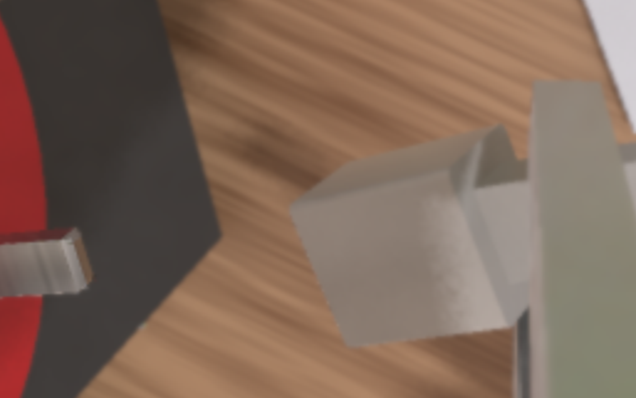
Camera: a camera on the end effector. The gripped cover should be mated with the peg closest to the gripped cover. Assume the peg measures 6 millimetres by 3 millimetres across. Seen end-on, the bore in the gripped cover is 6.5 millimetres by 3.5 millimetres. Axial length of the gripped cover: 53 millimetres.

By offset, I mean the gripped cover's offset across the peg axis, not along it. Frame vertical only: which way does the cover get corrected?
Toward the top

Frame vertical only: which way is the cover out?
Toward the bottom

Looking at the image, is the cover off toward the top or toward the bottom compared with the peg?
It's off toward the bottom of the image.

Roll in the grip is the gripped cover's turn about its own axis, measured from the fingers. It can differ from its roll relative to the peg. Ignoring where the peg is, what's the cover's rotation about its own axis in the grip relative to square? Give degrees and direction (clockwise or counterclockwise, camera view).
21° clockwise

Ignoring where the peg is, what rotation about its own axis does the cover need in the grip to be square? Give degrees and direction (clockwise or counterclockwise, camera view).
21° counterclockwise

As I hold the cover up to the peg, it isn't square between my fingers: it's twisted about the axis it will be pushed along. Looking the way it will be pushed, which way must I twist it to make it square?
Counterclockwise

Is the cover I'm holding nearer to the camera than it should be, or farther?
It's nearer than it should be.

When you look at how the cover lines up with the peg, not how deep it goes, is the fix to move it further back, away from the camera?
Yes

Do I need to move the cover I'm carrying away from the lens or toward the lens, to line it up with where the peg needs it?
I need to move it away from the lens.

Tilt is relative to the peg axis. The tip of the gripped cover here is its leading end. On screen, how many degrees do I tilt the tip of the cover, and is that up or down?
6°, up

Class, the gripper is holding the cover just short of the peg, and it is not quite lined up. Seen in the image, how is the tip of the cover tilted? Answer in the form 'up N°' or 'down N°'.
down 6°

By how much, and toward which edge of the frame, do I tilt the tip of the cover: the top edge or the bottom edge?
6° toward the top edge

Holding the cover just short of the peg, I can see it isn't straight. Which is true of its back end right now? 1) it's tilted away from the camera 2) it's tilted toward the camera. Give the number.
2
